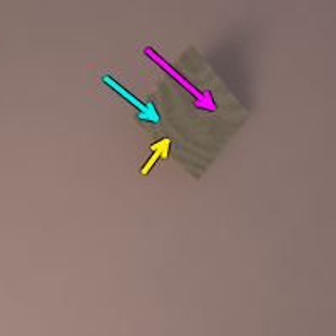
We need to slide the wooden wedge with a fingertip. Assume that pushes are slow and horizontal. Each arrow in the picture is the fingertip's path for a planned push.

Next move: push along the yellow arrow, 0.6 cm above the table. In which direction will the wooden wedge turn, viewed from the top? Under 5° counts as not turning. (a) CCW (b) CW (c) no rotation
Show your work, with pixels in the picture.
The push goes from (143, 172) to (166, 141).
In the picture, it goes mostly up.
The center of mass is at (184, 111).
The push's line passes through the center of mass.
Pushing up, through the center of mass, slides it with almost no turn.
Answer: c
